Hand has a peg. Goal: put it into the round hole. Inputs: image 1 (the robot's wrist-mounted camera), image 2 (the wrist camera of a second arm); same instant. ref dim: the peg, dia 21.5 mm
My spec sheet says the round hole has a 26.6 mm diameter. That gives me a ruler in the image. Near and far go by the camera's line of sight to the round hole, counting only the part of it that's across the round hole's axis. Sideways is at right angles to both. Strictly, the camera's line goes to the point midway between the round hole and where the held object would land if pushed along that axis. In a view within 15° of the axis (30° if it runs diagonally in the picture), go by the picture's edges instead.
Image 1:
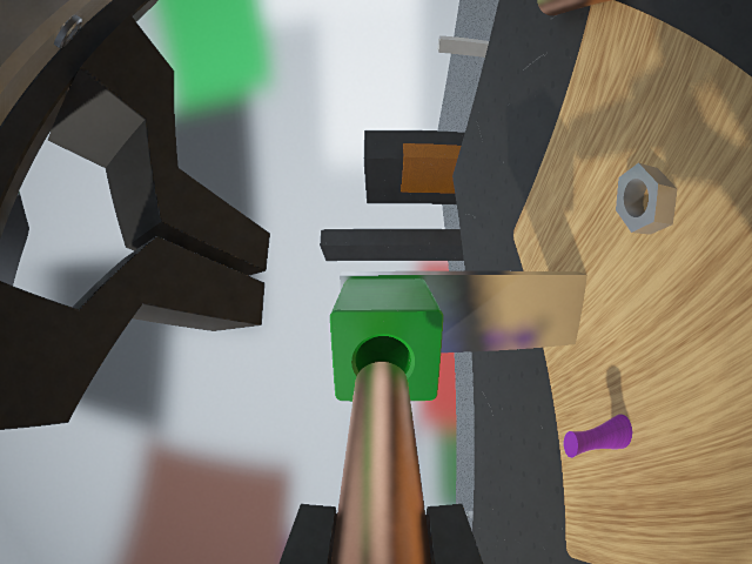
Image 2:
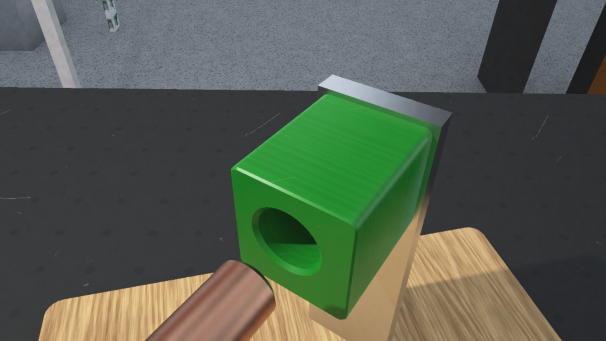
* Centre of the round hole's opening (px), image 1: (383, 362)
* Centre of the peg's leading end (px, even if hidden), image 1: (381, 382)
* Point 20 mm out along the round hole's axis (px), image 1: (383, 385)
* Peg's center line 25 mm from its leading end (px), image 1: (381, 419)
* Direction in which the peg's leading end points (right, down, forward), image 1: [0.01, -0.24, 0.97]
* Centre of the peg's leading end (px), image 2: (252, 282)
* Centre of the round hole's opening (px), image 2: (285, 242)
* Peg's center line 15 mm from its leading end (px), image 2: (220, 317)
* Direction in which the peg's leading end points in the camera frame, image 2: [0.56, -0.52, 0.65]
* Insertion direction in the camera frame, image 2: [0.56, -0.52, 0.64]
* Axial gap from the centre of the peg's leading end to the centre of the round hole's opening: 20.1 mm
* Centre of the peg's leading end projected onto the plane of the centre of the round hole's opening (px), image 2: (289, 242)
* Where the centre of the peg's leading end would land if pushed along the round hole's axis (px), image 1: (381, 359)
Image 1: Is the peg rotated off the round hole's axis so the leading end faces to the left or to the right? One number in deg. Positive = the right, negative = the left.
0
